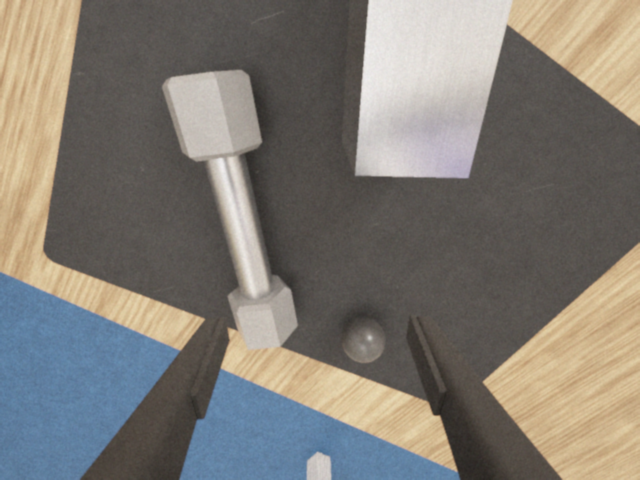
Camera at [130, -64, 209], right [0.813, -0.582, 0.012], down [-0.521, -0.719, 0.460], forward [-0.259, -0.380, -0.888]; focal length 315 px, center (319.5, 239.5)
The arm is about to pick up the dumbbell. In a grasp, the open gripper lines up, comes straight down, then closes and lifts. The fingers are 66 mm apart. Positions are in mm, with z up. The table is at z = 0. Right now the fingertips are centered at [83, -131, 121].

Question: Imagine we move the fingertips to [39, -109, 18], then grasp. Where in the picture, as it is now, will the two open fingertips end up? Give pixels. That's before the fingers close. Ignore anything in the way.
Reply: [194, 228] and [293, 227]

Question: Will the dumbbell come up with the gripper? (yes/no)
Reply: yes
